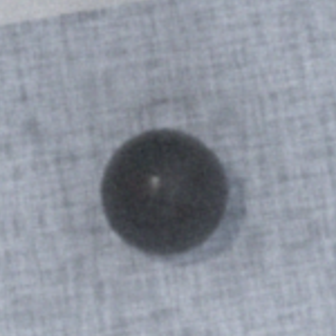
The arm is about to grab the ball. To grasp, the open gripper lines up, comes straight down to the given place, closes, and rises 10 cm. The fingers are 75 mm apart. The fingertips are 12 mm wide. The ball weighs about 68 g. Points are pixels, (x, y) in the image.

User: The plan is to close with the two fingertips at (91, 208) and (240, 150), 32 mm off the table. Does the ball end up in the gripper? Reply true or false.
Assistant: true
